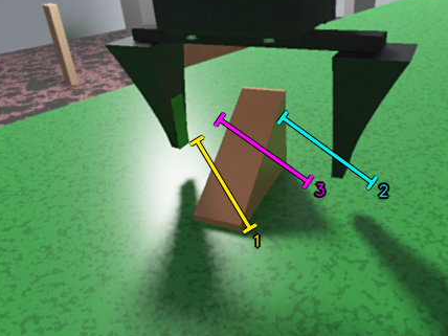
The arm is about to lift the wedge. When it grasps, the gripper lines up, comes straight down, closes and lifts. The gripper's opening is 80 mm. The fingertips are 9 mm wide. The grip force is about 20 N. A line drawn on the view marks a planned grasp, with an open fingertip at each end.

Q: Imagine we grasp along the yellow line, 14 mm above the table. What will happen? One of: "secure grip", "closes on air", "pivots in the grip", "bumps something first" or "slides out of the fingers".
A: slides out of the fingers
